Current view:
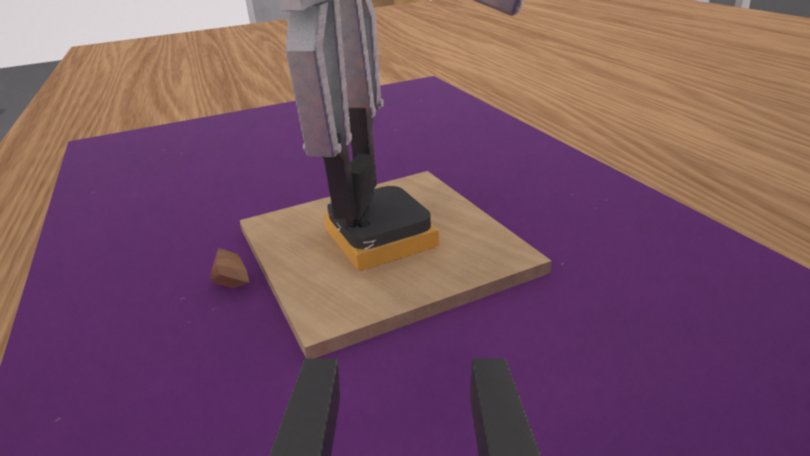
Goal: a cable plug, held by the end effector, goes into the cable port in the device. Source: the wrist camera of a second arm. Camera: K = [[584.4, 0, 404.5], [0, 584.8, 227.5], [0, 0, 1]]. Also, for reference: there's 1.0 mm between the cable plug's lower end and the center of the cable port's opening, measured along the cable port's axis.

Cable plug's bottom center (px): (357, 215)
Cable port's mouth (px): (357, 217)
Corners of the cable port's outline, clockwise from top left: (343, 210), (354, 207), (371, 224), (359, 228)
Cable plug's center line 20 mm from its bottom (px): (358, 185)
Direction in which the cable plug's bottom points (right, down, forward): [-0.08, 0.83, 0.55]
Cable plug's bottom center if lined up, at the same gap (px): (357, 215)
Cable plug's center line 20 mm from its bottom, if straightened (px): (353, 184)
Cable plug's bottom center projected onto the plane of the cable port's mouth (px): (357, 217)
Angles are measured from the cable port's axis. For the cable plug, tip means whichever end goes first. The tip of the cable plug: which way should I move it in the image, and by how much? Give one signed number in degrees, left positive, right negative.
-8°
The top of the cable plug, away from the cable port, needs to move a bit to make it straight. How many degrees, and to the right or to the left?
8° to the left
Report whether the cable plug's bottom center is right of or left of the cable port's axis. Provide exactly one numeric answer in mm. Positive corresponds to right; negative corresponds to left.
0
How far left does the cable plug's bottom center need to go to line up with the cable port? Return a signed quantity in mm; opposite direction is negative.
0
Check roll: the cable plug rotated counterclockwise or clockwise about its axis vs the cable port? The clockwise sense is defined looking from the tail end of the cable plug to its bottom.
Clockwise
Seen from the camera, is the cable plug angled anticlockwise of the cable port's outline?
No
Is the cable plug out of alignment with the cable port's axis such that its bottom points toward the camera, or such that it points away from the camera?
Away
